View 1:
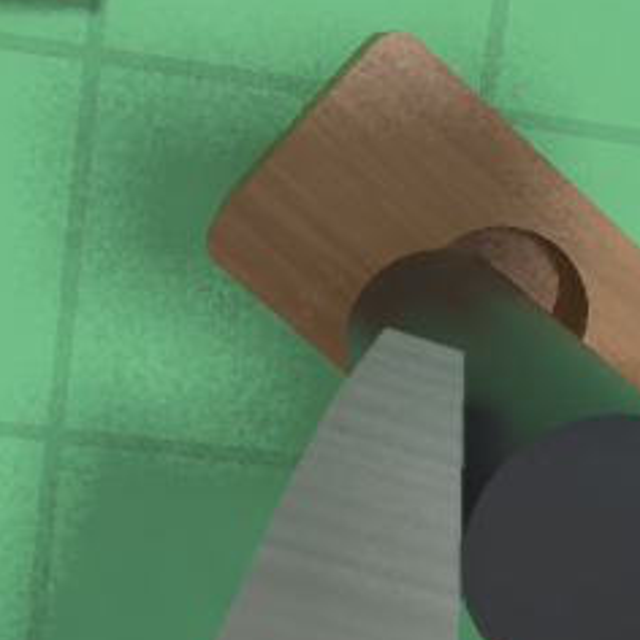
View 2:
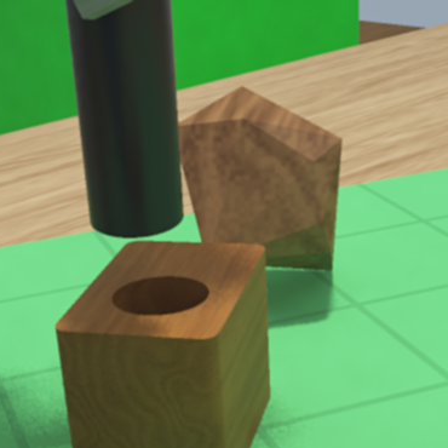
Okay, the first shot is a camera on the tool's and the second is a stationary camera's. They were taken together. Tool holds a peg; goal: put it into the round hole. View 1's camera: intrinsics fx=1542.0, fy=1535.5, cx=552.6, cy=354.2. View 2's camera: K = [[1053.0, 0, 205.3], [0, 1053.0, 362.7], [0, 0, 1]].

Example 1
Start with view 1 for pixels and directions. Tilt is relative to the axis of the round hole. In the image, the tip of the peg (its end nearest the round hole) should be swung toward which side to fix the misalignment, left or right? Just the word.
right
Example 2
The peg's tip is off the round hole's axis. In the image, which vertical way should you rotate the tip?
Down
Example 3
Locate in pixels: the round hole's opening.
x=500, y=313
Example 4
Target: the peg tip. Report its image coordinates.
x=438, y=340
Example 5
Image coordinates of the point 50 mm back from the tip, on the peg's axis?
x=551, y=485
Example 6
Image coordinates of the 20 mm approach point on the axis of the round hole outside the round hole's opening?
x=523, y=347
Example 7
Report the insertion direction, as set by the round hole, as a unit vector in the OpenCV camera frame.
[-0.15, -0.20, 0.97]
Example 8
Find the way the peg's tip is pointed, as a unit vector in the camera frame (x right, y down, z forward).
[-0.24, -0.23, 0.94]
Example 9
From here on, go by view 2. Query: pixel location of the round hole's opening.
x=160, y=295
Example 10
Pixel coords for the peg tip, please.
x=136, y=217
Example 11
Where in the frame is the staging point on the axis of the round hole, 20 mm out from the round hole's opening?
x=152, y=205
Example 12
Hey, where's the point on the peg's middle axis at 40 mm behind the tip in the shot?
x=120, y=26
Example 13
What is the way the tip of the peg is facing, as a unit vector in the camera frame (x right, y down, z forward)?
[0.04, 0.84, 0.54]
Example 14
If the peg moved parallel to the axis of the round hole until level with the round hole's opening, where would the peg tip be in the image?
x=143, y=282
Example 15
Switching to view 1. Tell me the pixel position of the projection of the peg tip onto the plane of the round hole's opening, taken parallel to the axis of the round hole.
x=428, y=315
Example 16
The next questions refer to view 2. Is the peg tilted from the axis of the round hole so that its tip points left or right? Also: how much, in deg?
Left, 1°
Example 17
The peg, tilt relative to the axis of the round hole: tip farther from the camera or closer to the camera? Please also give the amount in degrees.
Farther, 6°
